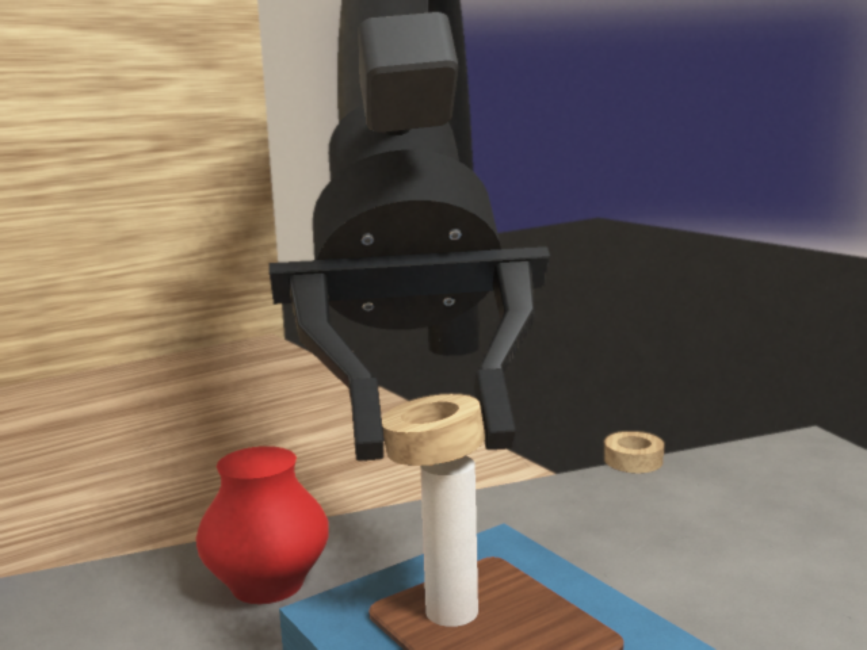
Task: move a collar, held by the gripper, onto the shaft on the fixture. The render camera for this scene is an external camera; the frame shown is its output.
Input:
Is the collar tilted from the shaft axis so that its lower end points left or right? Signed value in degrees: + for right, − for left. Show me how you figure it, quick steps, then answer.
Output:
Lower end at [436, 445]
10 mm back along its center line: [431, 418]
If it were straight, that would be at [435, 418]
The difference has a component of 4.1 px left
At about 2.85 px/mm, that's 4.1 / 2.85 = 1.4 mm
Its tail end leans asin(1.4 / 10) = 8° that way, so its lower end points right
So: 8
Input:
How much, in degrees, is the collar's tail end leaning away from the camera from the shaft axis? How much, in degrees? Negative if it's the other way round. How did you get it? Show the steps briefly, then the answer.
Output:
If it were straight, the collar would be seen about 67° from end-on
It's seen about 69° from end-on
Its tail end leans 69 - 67 = 2° away from the camera, so its lower end points towards the camera
So: 2
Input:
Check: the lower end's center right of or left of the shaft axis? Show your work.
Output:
Lower end at [436, 445], shaft at [447, 463]
Gap along the axis ≈ 6.1 mm
Pushed straight on, it lands at [436, 460]
Its miss has a component of 10.8 px left
Scale that way ≈ 2.83 px/mm
Offset = 10.8 / 2.83 = 3.8 mm
So: Left
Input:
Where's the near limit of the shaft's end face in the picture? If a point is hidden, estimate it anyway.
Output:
[448, 475]
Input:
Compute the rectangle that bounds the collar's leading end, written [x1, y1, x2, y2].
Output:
[387, 425, 485, 466]
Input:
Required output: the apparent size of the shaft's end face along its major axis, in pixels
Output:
55 px
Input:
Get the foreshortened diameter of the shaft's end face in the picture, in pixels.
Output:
23 px
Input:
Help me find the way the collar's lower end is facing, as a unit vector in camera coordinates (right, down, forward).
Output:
[0.18, 0.95, 0.24]
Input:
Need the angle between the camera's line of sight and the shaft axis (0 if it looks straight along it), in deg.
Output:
66 deg
